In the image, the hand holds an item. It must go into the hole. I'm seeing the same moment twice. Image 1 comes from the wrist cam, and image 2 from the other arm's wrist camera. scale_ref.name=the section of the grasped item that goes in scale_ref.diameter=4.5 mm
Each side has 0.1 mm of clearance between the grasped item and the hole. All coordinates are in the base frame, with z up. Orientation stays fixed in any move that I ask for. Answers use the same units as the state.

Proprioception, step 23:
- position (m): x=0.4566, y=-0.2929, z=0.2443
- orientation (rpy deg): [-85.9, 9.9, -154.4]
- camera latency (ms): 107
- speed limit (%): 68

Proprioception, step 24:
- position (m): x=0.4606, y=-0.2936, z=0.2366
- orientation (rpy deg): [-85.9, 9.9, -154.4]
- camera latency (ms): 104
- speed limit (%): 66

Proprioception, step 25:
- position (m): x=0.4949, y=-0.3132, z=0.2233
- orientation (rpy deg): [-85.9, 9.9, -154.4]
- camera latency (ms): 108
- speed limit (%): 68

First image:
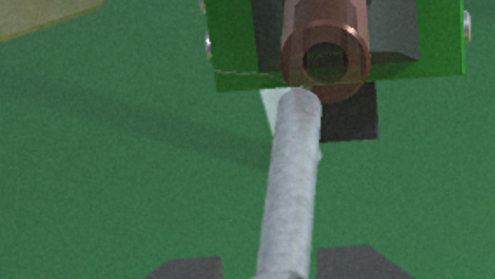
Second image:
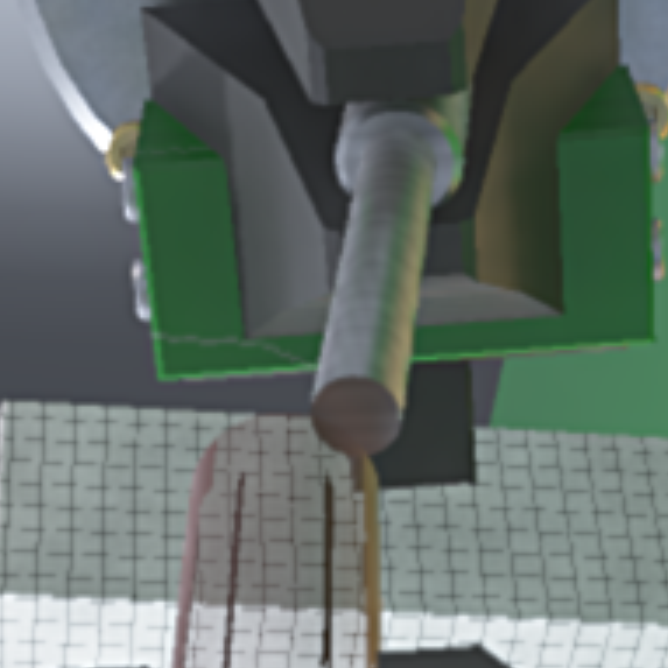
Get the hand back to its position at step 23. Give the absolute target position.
x=0.4566, y=-0.2929, z=0.2443
